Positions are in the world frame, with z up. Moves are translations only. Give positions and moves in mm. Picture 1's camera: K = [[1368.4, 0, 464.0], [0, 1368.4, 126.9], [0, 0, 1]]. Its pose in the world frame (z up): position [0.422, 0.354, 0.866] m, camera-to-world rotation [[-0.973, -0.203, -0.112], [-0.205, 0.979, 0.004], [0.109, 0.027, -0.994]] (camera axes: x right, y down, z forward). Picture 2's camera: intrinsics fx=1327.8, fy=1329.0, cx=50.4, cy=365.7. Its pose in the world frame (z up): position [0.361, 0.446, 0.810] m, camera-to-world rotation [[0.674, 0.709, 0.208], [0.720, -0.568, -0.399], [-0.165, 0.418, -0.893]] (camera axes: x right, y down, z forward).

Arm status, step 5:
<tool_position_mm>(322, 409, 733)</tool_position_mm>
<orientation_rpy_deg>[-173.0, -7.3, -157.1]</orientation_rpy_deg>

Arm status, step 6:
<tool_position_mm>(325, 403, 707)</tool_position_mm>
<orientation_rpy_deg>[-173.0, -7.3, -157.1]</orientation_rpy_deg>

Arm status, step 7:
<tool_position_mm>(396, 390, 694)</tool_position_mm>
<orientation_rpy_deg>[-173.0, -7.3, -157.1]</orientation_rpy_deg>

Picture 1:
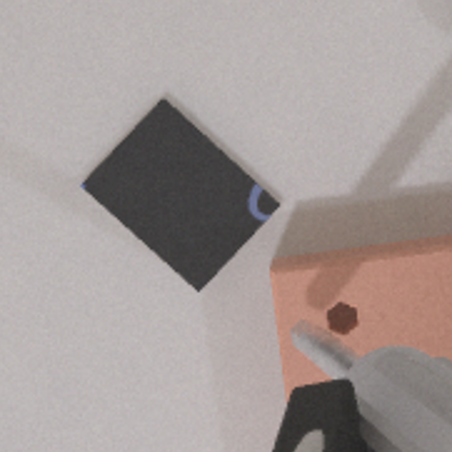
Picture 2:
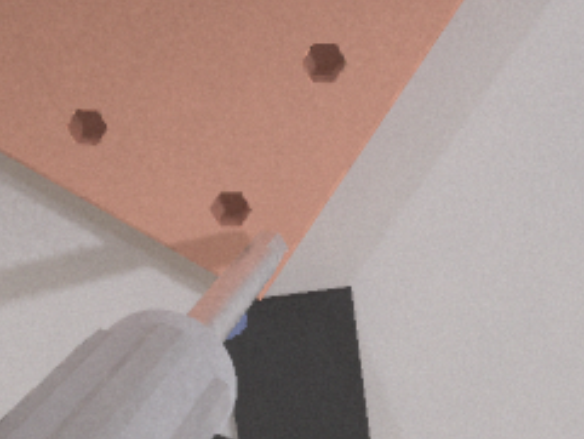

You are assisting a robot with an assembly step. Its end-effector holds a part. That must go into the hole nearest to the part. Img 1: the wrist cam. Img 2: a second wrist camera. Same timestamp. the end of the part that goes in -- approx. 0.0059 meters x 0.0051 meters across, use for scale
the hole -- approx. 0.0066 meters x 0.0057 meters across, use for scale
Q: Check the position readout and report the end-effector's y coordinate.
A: 390 mm
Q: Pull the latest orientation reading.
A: [-173.0, -7.3, -157.1]
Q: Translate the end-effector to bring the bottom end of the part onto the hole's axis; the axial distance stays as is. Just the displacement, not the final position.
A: (-7, -3, 0)
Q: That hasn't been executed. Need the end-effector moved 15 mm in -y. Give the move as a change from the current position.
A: (0, -15, 0)
